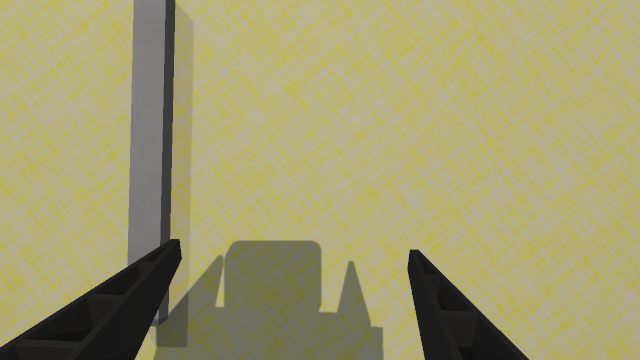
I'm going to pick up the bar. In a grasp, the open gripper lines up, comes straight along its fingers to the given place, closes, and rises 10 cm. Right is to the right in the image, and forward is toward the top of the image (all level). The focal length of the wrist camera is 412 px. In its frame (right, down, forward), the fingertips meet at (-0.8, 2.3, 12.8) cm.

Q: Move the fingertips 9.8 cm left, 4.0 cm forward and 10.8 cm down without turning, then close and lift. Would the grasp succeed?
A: Yes

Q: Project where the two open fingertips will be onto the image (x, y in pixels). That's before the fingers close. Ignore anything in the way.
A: (81, 152) and (202, 156)

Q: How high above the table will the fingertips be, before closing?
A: 1.0 cm

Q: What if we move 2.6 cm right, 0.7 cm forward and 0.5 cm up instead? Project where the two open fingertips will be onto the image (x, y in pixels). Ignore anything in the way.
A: (260, 227) and (500, 238)

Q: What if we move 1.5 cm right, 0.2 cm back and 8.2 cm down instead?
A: (266, 228) and (406, 234)

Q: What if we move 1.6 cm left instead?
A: (131, 248) and (357, 258)

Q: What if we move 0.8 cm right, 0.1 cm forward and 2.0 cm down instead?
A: (222, 236) and (419, 245)

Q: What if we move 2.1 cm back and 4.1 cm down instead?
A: (216, 285) and (389, 293)

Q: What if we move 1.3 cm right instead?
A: (221, 249) and (450, 259)
